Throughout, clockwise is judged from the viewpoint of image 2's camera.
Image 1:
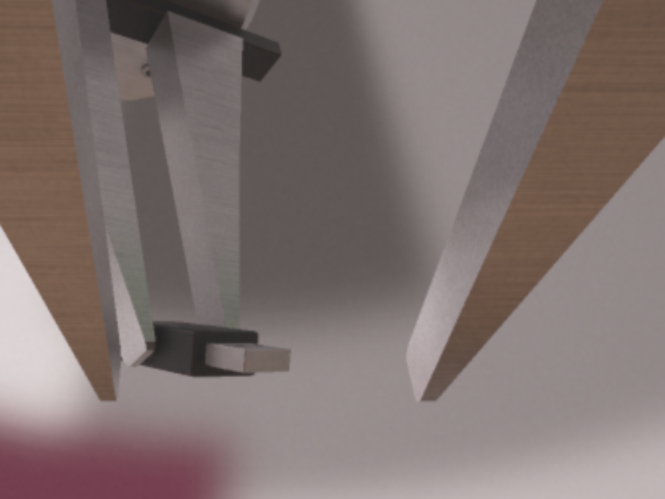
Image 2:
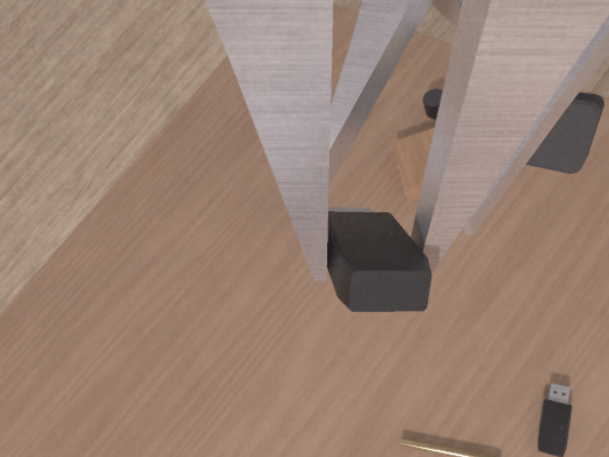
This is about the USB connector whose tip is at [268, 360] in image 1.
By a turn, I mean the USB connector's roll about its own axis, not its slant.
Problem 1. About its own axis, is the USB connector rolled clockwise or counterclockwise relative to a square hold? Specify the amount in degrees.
clockwise, 3.3°
